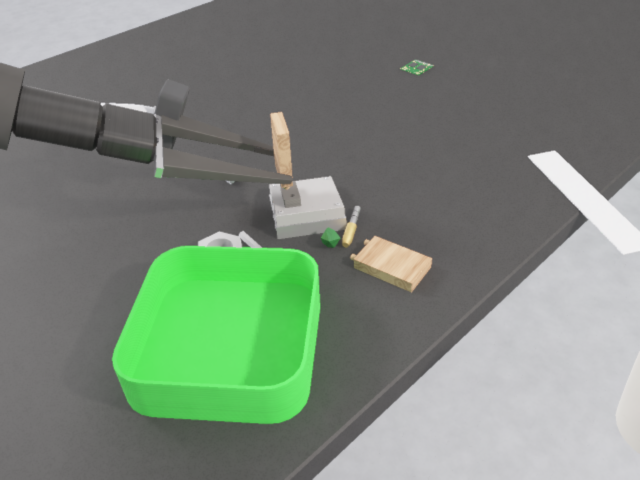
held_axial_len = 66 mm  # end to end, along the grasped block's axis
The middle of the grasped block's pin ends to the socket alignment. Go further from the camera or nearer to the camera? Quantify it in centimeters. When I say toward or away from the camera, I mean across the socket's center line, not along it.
Unclear from this view: somewhere between 0.5 cm nearer and 0.5 cm further. I'd look again from closer, or from another side.
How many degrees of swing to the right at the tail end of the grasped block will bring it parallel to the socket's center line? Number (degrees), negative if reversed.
-1
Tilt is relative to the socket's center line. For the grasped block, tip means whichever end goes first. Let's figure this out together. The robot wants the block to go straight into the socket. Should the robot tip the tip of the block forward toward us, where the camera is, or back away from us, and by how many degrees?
Forward toward us, 11 degrees.
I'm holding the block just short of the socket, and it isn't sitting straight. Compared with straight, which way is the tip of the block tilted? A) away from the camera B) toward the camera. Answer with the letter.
A
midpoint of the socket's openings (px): (290, 190)
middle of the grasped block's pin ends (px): (284, 181)
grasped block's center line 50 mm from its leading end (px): (280, 137)
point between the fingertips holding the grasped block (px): (287, 166)
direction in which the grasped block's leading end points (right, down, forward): [0.03, 0.74, 0.67]
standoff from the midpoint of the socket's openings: 1.1 cm
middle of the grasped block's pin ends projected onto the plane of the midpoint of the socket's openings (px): (285, 190)
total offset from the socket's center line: 0.5 cm
